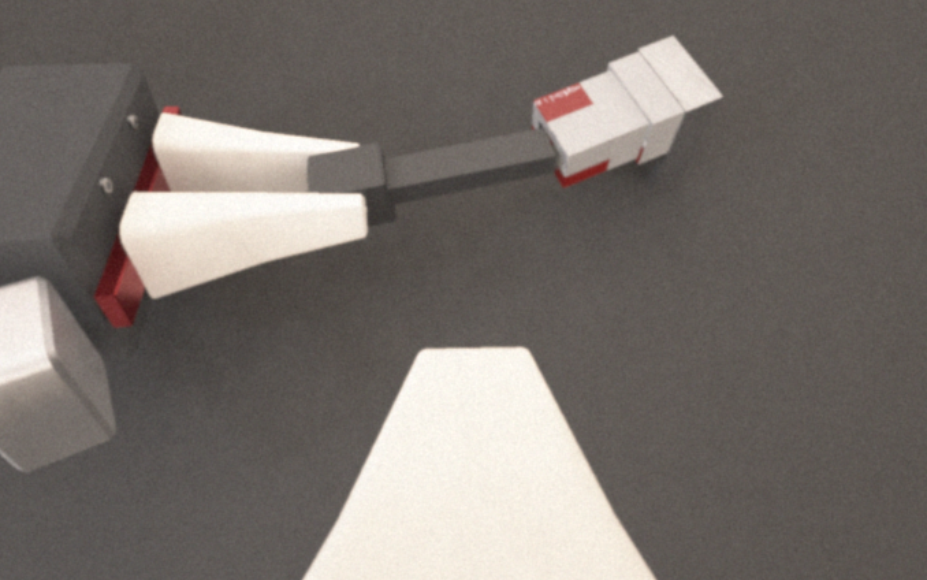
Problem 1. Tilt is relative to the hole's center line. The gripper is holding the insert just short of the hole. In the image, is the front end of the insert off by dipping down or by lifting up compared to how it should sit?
down
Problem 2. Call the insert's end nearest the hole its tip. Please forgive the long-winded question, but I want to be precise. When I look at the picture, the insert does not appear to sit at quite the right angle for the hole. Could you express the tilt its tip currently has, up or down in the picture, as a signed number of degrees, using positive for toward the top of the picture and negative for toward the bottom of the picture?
-11°
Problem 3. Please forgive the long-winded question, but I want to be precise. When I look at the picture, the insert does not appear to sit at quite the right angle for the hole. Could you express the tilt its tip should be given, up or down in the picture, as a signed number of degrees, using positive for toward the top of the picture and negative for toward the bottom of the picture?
+11°
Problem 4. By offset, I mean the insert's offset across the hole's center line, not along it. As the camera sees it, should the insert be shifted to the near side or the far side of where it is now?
the far side
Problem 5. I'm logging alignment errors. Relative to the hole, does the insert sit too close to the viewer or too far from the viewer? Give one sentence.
It sits too close to the viewer.
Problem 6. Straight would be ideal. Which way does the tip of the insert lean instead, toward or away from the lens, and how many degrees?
Toward the lens, 8°
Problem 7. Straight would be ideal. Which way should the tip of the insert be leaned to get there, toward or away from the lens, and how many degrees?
Away from the lens, 8°
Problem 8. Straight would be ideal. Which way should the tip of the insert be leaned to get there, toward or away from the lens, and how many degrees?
Away from the lens, 8°
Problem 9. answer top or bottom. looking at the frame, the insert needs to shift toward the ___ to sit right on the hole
top
